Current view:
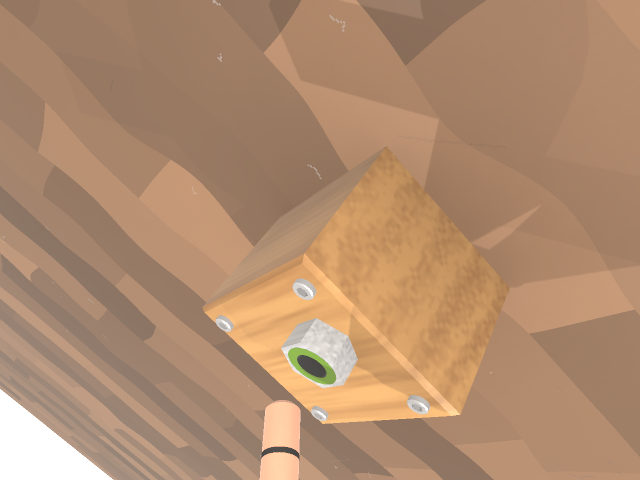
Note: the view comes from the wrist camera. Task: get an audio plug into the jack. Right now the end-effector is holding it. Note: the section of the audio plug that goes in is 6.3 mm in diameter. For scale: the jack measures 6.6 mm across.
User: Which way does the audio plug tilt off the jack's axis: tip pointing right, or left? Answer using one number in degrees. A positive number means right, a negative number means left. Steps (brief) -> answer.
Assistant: Tip at (283, 406)
10 mm back along its center line: (280, 460)
If it were straight, that would be at (252, 455)
The difference has a component of 26.6 px right
At about 5.98 px/mm, that's 26.6 / 5.98 = 4.4 mm
Its back end leans asin(4.4 / 10) = 26° that way, so its tip points left
So: -26
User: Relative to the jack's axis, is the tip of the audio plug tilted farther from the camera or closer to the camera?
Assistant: farther
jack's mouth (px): (311, 366)
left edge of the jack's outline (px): (297, 356)
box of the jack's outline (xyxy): [297, 354, 326, 377]
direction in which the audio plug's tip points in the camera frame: [0.00, -0.68, 0.73]
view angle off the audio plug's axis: 61°
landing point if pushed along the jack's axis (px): (309, 365)
